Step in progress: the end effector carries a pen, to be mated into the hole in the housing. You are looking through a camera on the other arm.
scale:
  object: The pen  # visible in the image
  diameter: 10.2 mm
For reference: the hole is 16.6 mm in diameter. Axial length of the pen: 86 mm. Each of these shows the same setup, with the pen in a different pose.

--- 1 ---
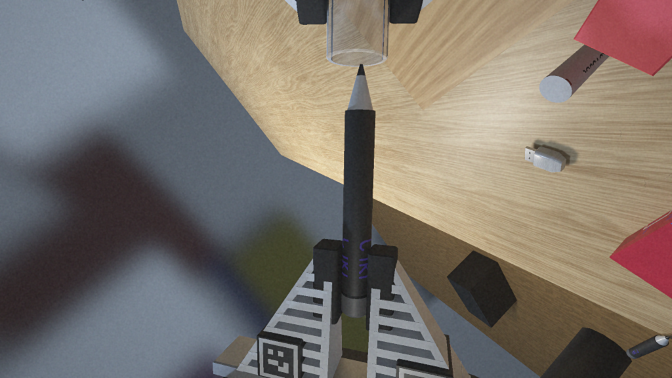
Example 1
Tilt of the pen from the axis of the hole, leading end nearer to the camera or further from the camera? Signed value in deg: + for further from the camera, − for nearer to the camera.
0
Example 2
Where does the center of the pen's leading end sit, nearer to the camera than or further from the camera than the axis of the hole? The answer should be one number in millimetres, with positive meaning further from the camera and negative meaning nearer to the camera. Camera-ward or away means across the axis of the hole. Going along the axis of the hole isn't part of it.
0.8
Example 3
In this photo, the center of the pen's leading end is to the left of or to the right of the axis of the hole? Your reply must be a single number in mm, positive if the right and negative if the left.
1.4
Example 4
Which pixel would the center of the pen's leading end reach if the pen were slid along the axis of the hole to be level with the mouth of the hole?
(361, 60)
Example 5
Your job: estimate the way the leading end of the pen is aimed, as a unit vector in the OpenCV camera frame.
[0.01, -0.99, -0.15]
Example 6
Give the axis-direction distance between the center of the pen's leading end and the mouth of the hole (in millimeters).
1.3 mm

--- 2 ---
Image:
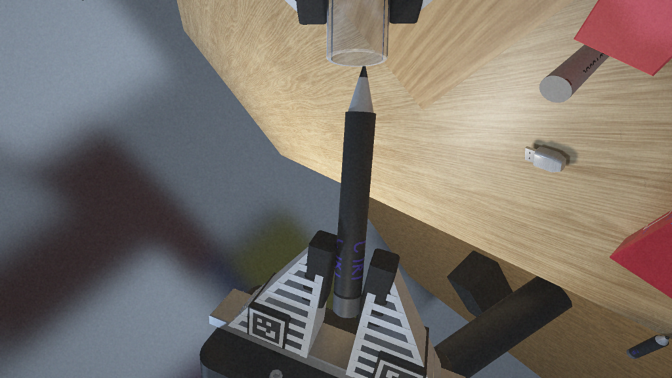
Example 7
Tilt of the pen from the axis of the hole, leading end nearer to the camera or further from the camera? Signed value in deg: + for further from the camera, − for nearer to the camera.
-1
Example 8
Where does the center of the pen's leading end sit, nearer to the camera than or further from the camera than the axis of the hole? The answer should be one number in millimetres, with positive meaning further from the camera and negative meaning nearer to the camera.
0.4
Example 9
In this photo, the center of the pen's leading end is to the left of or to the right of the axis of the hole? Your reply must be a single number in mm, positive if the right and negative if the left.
2.4
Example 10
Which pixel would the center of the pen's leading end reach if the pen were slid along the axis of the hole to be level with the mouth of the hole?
(364, 59)
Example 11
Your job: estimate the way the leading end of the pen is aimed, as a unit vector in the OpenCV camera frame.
[0.06, -0.98, -0.16]
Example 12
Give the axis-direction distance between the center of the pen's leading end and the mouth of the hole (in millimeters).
2.0 mm
